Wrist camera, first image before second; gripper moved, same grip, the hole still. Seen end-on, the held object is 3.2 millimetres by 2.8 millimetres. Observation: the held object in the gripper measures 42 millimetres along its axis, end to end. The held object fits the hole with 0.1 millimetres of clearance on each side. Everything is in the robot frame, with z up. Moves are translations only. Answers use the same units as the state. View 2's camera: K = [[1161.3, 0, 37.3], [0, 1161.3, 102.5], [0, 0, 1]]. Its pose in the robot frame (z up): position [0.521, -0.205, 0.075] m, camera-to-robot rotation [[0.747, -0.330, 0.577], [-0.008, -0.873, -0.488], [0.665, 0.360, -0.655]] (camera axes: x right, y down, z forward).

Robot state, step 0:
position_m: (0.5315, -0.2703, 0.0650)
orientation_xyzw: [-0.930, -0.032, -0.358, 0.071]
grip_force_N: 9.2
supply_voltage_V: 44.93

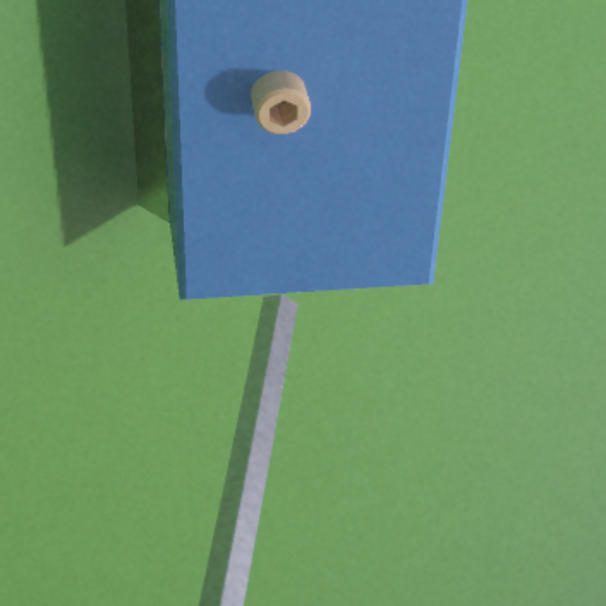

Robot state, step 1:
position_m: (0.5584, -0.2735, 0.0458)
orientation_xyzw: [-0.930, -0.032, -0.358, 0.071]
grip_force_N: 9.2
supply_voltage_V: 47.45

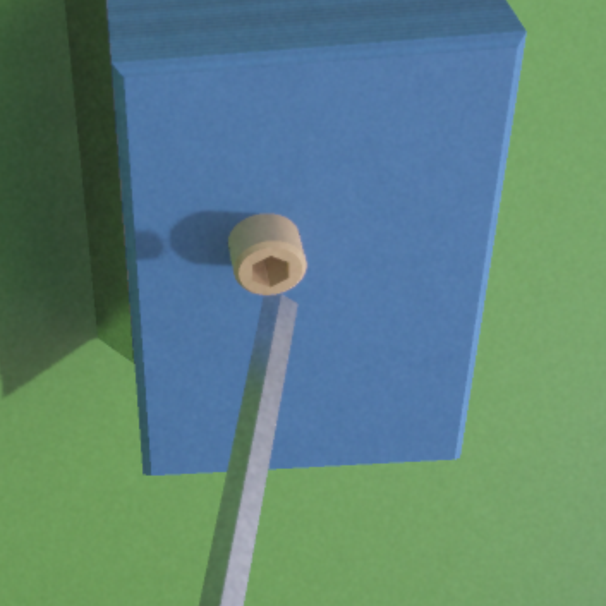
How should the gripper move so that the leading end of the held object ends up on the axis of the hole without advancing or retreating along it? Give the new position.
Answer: (0.5580, -0.2724, 0.0456)
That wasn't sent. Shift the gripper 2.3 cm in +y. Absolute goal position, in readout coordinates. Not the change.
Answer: (0.5584, -0.2505, 0.0458)
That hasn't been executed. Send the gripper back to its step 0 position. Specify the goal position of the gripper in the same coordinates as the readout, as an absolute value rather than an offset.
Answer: (0.5315, -0.2703, 0.0650)
